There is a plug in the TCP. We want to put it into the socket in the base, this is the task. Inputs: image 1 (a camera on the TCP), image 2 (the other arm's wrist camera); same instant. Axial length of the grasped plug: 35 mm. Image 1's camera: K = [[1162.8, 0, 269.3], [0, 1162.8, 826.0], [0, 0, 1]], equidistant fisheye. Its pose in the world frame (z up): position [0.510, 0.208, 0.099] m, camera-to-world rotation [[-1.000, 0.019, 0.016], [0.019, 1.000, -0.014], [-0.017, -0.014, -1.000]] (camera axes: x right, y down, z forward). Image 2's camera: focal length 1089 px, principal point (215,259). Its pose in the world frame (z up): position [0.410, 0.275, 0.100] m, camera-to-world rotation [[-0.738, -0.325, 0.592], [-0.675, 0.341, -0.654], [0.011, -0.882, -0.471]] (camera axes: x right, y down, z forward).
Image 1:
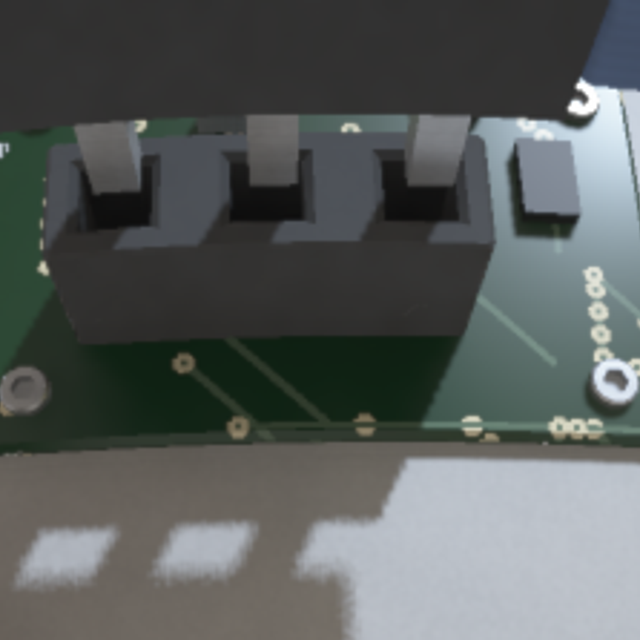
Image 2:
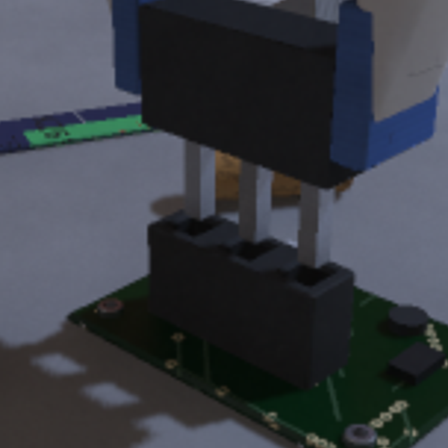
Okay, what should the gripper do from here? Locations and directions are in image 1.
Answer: Shift the plug 1 mm closer to the camera. Then slide it straight in.
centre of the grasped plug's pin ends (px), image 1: (273,165)
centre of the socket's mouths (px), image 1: (266,186)
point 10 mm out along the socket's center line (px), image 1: (264,114)
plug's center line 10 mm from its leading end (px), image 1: (271,92)
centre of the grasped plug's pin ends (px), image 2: (254,236)
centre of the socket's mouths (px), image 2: (247,246)
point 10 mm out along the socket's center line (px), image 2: (249,189)
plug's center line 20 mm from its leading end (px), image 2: (257,118)
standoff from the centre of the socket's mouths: 2 mm
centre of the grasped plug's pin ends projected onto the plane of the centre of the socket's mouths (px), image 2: (253,245)
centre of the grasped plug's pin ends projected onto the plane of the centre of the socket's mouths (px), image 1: (273,177)

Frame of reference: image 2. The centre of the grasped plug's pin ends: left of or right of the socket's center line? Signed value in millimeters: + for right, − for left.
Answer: +1

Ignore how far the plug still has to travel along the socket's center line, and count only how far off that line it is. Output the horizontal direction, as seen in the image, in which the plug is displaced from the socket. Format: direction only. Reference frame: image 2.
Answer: right

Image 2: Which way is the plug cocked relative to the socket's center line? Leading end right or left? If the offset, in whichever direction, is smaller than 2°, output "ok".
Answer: ok
